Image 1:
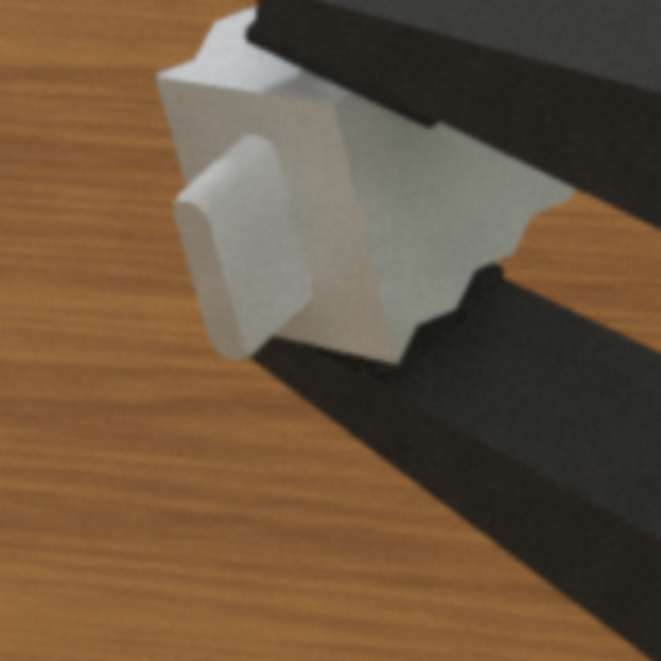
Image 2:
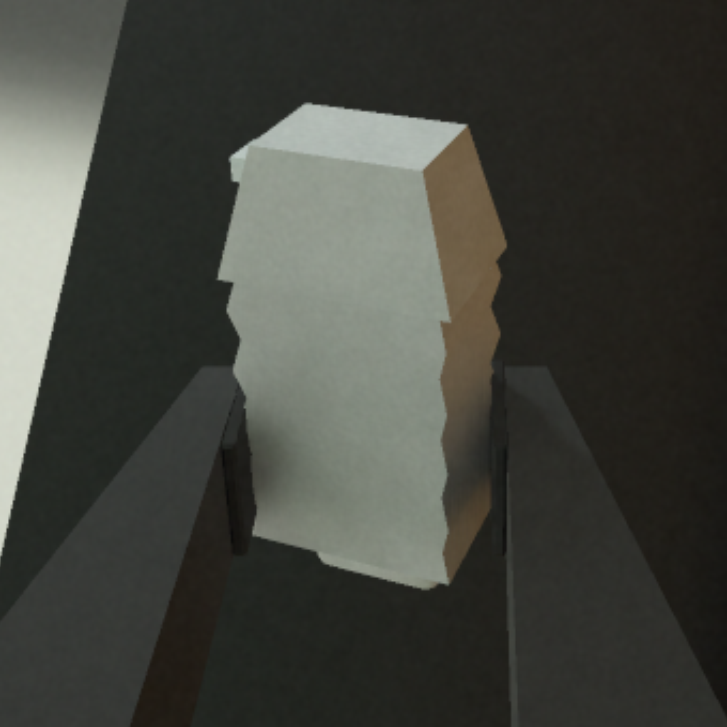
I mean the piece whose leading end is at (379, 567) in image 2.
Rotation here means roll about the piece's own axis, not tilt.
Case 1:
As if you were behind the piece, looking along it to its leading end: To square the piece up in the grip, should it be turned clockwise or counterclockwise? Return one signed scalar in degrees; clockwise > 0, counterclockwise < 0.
-20
